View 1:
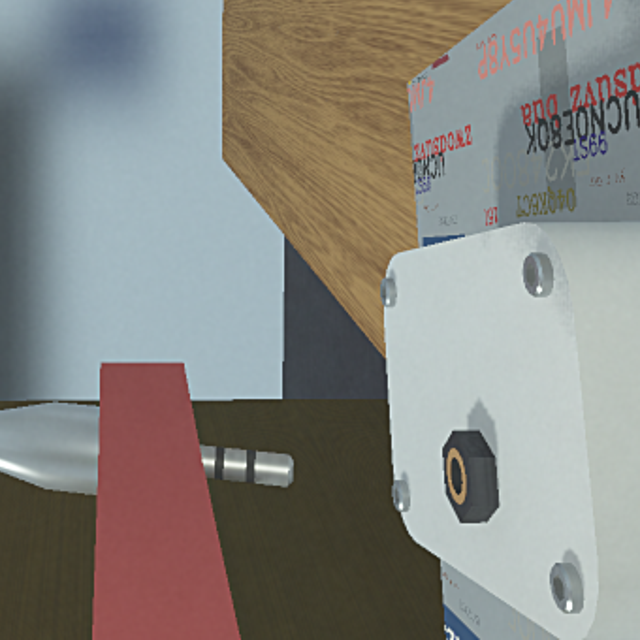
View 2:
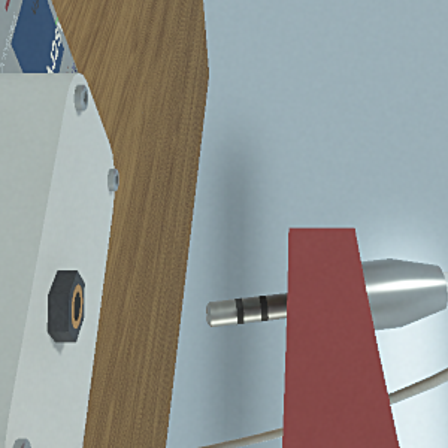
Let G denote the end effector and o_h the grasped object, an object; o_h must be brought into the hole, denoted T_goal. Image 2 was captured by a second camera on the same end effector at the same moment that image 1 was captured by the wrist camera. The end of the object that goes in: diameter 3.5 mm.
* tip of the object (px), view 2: (206, 315)
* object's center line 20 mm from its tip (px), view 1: (118, 452)
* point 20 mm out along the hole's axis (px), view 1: (280, 476)
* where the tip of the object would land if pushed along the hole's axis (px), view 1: (459, 470)
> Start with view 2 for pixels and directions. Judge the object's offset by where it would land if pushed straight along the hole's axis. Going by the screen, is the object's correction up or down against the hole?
The correction is up on the screen.
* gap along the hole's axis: 18.8 mm
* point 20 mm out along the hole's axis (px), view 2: (215, 305)
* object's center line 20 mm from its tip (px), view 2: (342, 298)
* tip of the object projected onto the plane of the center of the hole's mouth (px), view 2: (76, 315)
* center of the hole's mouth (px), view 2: (76, 306)
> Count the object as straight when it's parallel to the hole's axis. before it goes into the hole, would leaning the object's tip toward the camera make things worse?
yes
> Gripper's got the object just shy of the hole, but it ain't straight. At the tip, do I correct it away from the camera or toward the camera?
Away
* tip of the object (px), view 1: (292, 471)
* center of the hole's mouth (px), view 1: (456, 475)
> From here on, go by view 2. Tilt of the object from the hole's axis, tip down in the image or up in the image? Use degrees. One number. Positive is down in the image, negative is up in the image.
6.3
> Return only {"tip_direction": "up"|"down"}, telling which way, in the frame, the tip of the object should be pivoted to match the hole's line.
{"tip_direction": "up"}
